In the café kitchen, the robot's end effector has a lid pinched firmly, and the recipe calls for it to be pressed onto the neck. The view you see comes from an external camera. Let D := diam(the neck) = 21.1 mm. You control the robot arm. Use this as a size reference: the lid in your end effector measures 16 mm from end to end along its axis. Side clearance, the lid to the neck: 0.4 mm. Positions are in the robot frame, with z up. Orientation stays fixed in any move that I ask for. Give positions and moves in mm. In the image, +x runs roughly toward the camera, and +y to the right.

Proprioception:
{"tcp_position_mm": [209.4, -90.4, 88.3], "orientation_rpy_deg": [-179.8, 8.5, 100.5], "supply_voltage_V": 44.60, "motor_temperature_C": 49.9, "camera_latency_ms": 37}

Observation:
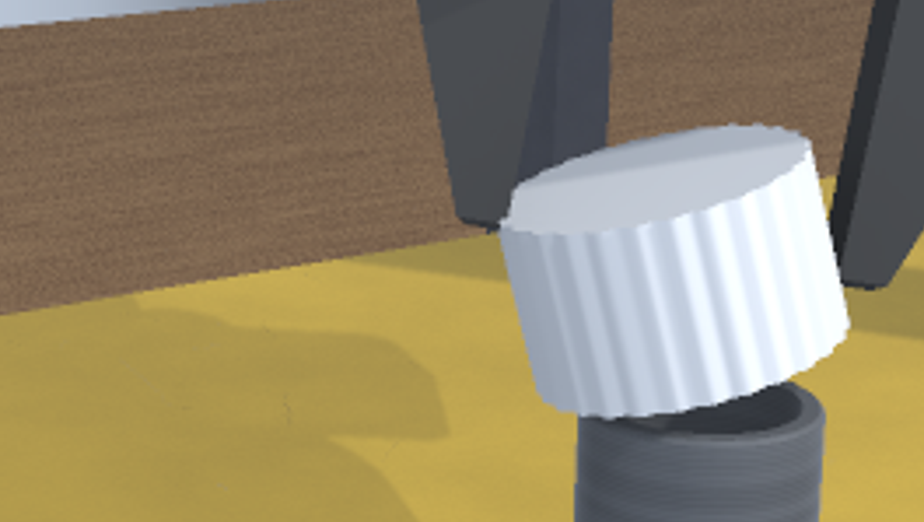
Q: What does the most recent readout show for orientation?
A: [-179.8, 8.5, 100.5]

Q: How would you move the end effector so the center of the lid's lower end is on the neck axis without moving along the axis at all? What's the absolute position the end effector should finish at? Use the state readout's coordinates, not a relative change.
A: [210.5, -89.3, 88.3]

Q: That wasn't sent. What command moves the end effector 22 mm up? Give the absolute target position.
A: [209.4, -90.4, 110.3]
